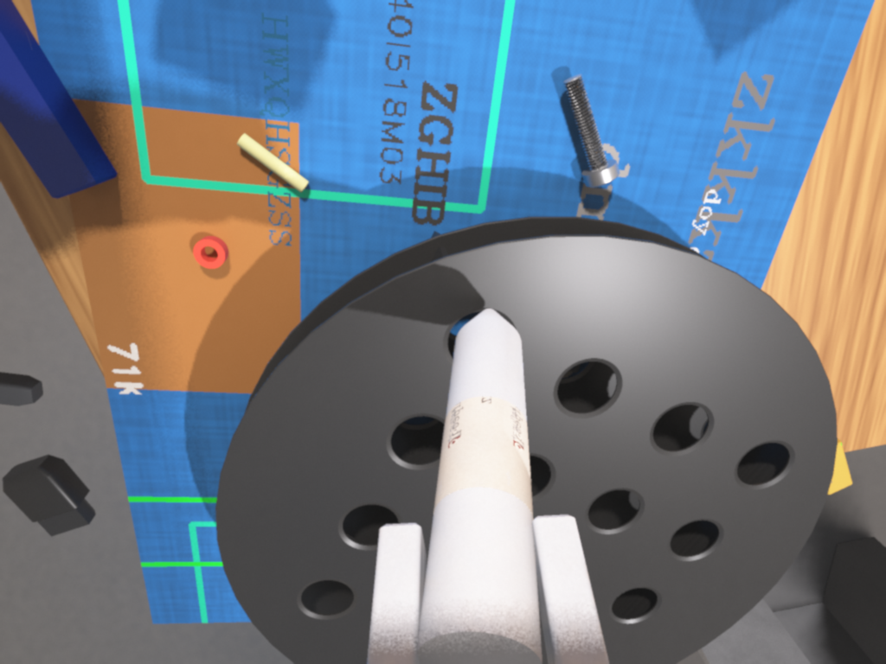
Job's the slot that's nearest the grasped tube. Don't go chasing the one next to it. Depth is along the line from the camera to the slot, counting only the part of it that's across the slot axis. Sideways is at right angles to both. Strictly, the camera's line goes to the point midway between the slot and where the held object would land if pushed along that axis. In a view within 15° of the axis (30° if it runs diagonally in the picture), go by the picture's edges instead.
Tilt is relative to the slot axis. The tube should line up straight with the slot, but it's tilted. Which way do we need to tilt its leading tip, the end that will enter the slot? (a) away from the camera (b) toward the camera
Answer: a

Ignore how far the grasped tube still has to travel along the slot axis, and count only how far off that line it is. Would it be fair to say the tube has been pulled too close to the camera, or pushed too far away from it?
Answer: pulled

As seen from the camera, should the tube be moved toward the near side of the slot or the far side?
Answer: far

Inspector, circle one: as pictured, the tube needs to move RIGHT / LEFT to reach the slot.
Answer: Left

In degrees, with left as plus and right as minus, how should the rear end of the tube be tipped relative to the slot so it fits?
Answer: -13°

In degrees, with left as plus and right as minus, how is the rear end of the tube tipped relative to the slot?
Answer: +13°
